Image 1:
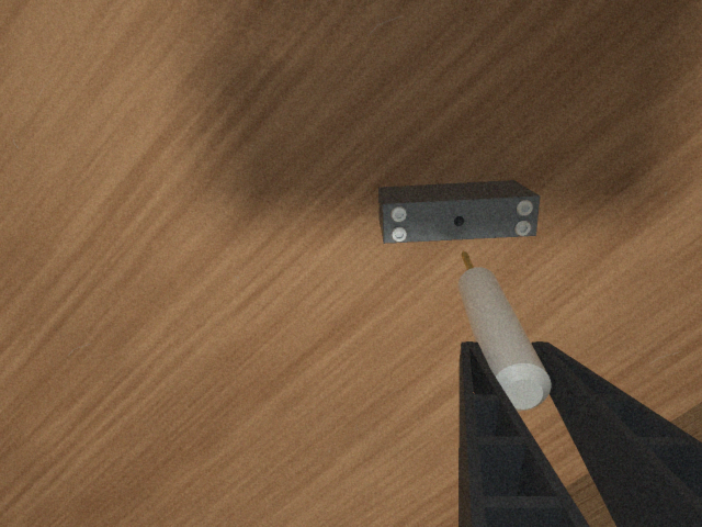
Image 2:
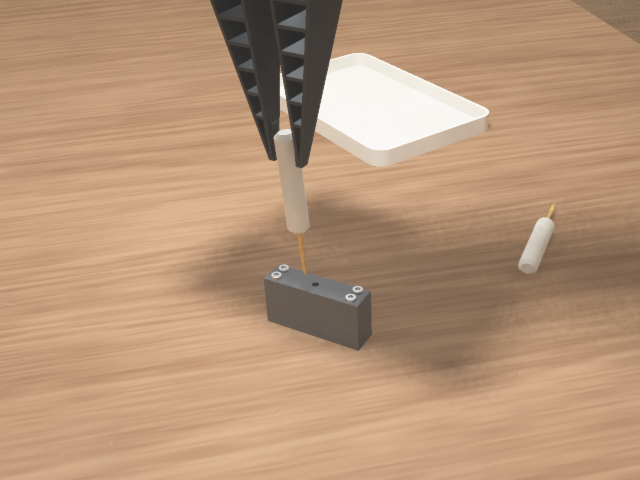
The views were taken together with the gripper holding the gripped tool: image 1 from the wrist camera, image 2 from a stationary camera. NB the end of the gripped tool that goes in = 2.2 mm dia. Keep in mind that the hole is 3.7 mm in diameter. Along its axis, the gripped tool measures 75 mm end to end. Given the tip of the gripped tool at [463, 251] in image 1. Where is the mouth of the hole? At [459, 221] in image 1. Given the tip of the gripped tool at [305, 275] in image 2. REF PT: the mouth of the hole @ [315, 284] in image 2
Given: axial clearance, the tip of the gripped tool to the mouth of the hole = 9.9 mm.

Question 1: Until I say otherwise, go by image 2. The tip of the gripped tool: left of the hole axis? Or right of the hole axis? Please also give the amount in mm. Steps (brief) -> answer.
Leading end at [305, 275], hole at [315, 284]
Gap along the axis ≈ 9.9 mm
Pushed straight in, it lands at [306, 291]
Its miss has a component of 9.1 px left
Scale that way ≈ 2.02 px/mm
Offset = 9.1 / 2.02 = 4.5 mm
So: Left, 4.5 mm
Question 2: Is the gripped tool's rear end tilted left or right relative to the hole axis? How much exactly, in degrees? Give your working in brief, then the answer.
Leading end at [305, 275]
50 mm back along its center line: [292, 183]
If it were straight, that would be at [299, 185]
The difference has a component of 7.0 px left
At about 2.19 px/mm, that's 7.0 / 2.19 = 3.2 mm
Its rear end leans asin(3.2 / 50) = 4° that way, so its leading end points right
So: Left, 4°
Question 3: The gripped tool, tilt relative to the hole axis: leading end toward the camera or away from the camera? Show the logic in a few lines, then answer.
If it were straight, the gripped tool would be seen about 55° from end-on
It's seen about 58° from end-on
Its rear end leans 58 - 55 = 3° away from the camera, so its leading end points toward the camera
So: Toward
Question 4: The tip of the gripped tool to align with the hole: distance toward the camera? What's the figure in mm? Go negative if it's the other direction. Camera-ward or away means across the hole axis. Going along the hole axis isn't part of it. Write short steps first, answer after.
Image 2: leading end at [305, 275], hole at [315, 284]
Image 1: leading end at [463, 251], hole at [459, 221]
Let g be the gap along the axis, d the offset away from image 2's camera, and s the offset to the right in image 2
s ≈ -4.5 mm
In image 2 it looks 4.6 mm out along the axis: 0.82 g + 0.58 d = 4.6
In image 1 it looks 8.8 mm out along the axis: 0.36 g - 0.93 d + 0.06 s = 8.8
Solving: g = 9.8 mm, d = -6.0 mm
So: -6.0
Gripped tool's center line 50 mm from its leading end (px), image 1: [494, 325]
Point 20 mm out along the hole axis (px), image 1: [473, 239]
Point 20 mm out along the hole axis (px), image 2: [313, 250]
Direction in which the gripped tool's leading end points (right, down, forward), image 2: [0.11, 0.86, 0.50]
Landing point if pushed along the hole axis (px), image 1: [456, 241]
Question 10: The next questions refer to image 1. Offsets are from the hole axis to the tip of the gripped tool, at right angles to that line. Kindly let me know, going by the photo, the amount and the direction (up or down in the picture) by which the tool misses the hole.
Down, 7.5 mm
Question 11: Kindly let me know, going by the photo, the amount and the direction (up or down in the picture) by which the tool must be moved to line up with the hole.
Up, 7.5 mm
